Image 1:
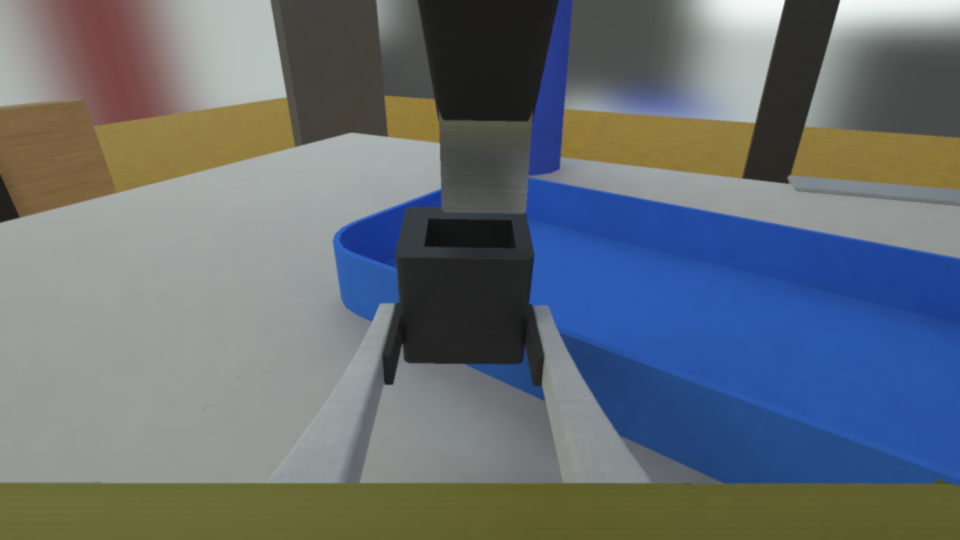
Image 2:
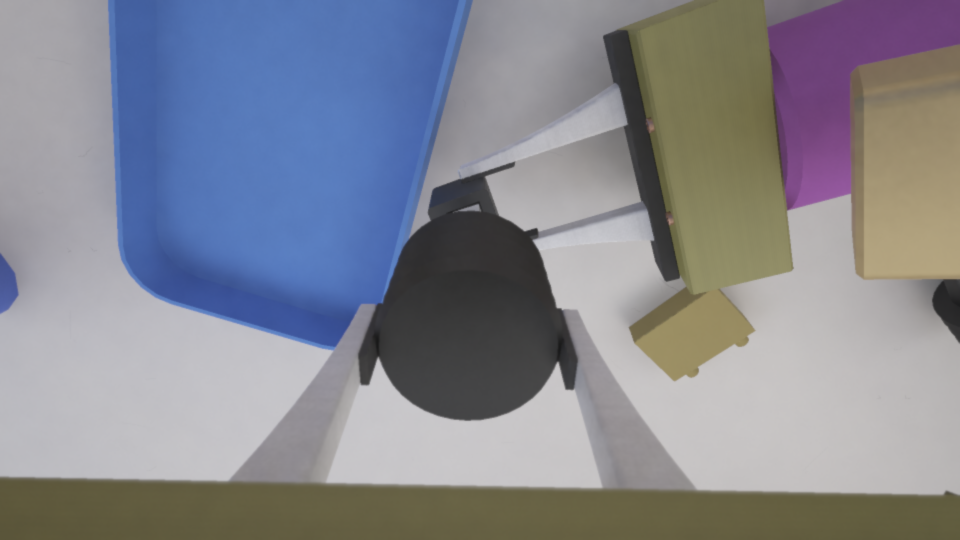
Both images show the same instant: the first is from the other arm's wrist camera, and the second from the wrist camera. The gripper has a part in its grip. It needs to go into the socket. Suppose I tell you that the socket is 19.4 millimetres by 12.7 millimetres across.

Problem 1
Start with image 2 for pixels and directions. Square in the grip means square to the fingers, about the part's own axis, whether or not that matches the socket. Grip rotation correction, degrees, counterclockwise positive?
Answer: -20°
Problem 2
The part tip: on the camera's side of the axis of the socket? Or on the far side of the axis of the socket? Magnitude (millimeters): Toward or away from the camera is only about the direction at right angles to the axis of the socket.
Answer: camera's side, 2.9 mm
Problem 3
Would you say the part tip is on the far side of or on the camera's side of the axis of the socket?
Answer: camera's side
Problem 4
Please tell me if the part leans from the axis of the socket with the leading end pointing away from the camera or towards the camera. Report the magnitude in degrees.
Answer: towards, 1 degree
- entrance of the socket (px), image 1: [470, 232]
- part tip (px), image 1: [483, 203]
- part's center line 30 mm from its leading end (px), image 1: [486, 48]
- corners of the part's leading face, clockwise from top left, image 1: [447, 193], [520, 194], [523, 213], [443, 212]
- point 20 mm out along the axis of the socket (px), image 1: [471, 144]
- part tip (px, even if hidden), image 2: [471, 230]
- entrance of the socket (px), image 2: [471, 230]
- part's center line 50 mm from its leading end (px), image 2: [470, 296]
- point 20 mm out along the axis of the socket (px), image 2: [473, 250]
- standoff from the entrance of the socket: 7.7 mm
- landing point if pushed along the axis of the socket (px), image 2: [471, 223]
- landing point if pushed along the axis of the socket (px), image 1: [482, 234]
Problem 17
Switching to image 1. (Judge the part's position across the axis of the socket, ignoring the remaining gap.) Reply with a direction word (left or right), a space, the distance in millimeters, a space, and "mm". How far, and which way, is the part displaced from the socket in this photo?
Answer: right 2.8 mm
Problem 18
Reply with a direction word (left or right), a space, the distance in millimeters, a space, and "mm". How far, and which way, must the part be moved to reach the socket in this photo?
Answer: left 2.8 mm
